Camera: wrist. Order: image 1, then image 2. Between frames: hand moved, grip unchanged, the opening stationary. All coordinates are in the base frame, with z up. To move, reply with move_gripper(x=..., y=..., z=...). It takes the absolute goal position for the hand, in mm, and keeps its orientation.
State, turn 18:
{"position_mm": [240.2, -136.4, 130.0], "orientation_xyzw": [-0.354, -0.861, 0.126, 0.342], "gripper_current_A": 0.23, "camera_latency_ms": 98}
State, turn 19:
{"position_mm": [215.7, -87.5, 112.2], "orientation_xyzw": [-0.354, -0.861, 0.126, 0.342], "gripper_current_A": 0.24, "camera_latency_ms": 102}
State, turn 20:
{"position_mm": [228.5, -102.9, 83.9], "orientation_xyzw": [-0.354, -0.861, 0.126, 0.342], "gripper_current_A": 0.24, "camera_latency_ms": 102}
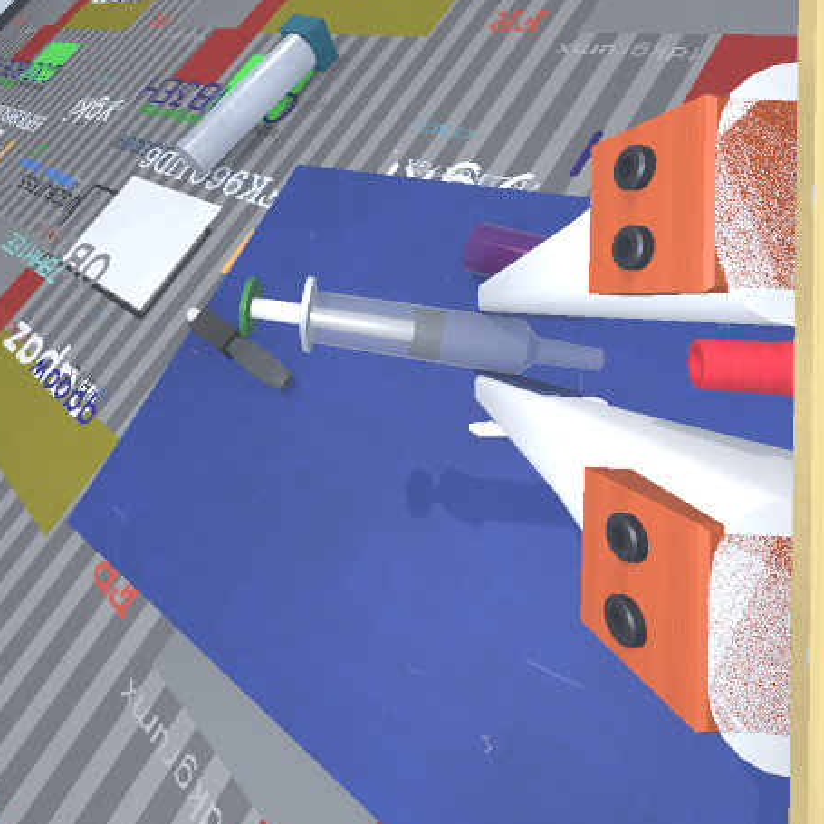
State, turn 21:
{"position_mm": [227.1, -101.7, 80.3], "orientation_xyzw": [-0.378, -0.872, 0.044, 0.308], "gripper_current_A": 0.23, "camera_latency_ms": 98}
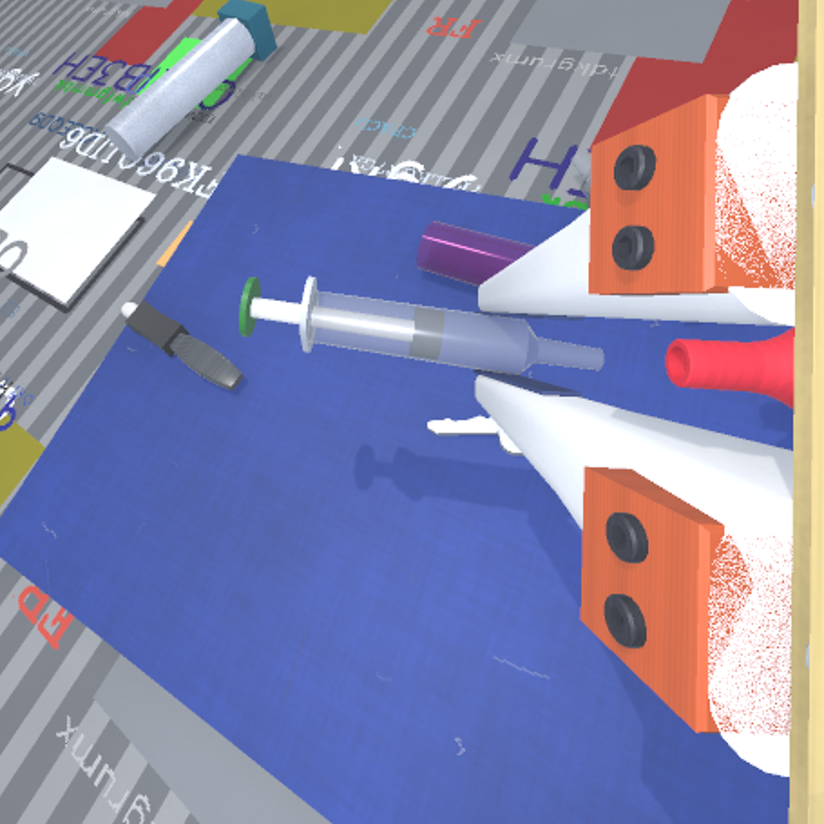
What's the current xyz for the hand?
[227.1, -101.7, 80.3]
